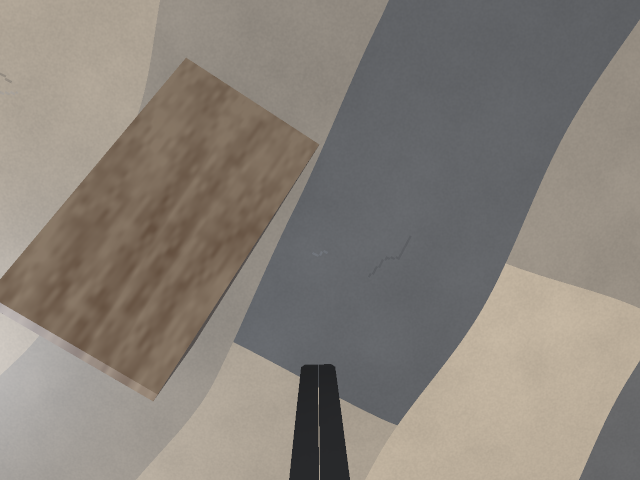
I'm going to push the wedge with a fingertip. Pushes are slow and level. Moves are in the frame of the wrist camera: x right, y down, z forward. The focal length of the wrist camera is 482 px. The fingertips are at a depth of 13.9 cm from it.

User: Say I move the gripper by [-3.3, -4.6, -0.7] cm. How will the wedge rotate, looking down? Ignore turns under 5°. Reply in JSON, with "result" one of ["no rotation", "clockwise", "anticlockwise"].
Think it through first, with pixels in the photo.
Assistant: The push goes from [318, 369] to [197, 208].
In the photo, it goes mostly up.
The center of mass is at [160, 243]. Projected to the push's height, it's at [165, 240].
The push's line passes right of the center of mass.
Pushing up, right of the center of mass, turns it counterclockwise.
Answer: {"result": "anticlockwise"}

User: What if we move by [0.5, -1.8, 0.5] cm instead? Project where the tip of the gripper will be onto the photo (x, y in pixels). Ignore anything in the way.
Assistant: [335, 305]
